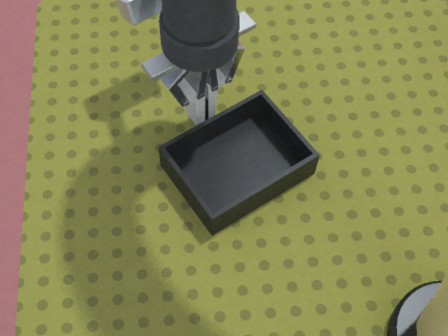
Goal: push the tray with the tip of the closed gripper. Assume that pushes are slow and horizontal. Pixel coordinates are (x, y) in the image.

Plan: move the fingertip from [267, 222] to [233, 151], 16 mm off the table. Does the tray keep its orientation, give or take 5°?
Yes.
